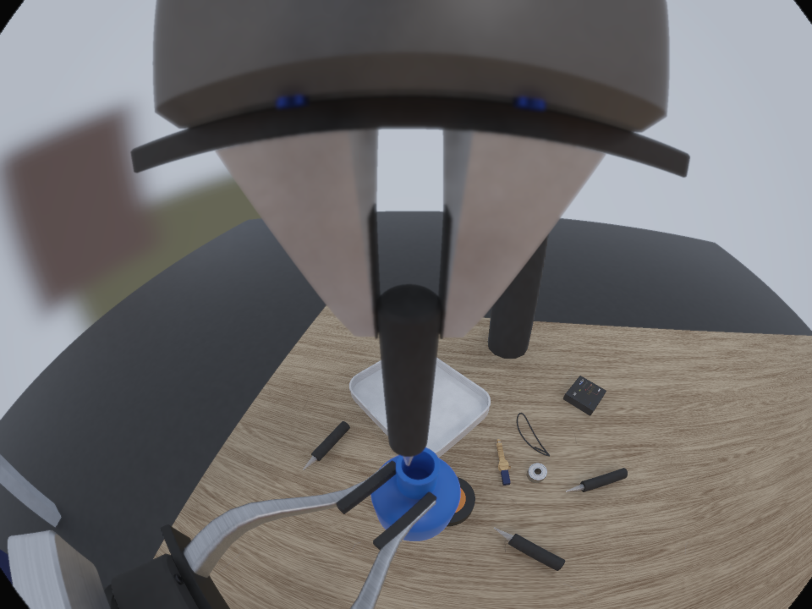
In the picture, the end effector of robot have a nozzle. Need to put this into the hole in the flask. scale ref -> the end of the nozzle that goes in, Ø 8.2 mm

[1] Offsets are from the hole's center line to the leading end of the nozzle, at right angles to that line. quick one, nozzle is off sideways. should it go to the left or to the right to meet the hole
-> to the right
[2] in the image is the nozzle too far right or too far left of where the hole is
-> too far left
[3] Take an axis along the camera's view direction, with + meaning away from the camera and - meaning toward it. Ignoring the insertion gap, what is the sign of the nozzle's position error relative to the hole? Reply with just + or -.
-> -
